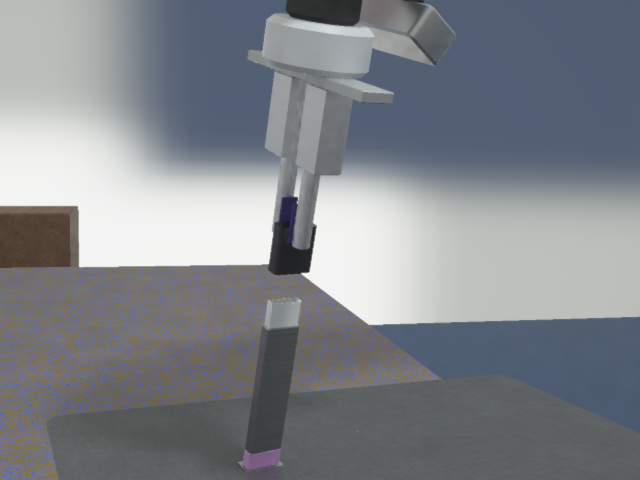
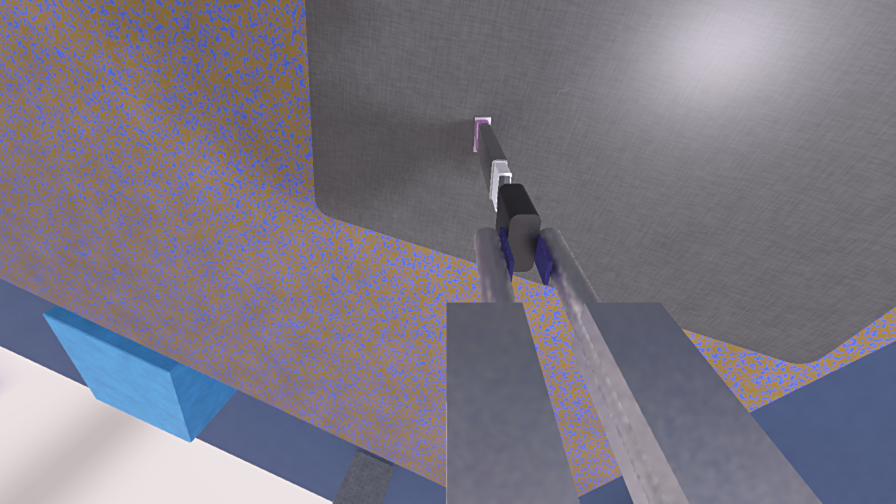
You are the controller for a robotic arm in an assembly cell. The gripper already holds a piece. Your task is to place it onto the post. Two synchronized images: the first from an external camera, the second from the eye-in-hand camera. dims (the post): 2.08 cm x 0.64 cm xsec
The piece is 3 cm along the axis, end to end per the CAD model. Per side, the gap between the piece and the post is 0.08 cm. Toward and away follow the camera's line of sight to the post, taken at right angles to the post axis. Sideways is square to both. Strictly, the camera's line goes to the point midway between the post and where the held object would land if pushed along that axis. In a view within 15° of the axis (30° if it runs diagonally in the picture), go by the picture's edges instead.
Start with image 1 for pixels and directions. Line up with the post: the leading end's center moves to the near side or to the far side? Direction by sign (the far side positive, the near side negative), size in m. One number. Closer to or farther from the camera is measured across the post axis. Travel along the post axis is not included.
0.0000
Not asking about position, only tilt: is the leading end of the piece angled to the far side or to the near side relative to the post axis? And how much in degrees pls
0°
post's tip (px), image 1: (284, 300)
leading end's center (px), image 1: (289, 270)
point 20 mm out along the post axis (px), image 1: (289, 270)
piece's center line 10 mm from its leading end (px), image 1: (291, 255)
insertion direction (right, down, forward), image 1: [-0.15, 0.94, 0.31]
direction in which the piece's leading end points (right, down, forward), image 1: [-0.15, 0.94, 0.31]
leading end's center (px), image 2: (509, 210)
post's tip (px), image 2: (503, 192)
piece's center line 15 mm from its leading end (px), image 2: (515, 226)
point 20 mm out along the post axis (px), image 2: (509, 210)
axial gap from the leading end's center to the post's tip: 0.0196 m
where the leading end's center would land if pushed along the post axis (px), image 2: (503, 192)
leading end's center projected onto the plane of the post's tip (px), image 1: (284, 300)
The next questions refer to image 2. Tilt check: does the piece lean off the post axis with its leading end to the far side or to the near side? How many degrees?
0°
